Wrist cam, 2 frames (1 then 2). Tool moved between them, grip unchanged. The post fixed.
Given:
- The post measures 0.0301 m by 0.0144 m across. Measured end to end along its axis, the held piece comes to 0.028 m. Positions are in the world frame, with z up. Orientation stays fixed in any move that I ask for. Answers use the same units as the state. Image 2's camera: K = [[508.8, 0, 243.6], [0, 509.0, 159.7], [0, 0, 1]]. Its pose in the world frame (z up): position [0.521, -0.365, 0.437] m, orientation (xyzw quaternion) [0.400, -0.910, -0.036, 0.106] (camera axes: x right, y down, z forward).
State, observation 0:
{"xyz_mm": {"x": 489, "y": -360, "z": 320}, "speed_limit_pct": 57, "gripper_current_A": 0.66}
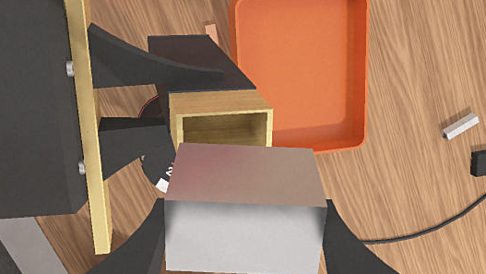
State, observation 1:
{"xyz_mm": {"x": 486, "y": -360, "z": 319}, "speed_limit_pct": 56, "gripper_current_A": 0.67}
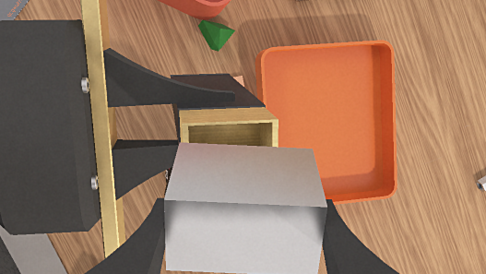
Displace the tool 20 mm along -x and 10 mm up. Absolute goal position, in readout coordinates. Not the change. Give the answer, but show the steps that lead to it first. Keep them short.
Now at {"x": 486, "y": -360, "z": 319}
Move by {"x": -20, "y": 0, "z": 10}
x: 486 - 20 = 466
y: -360 + 0 = -360
z: 319 + 10 = 329
=> {"x": 466, "y": -360, "z": 329}
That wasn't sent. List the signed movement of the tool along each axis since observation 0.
{"x": -3, "y": 0, "z": -1}
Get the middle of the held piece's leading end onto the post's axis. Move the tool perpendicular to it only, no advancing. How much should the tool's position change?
{"x": 2, "y": -2, "z": 0}
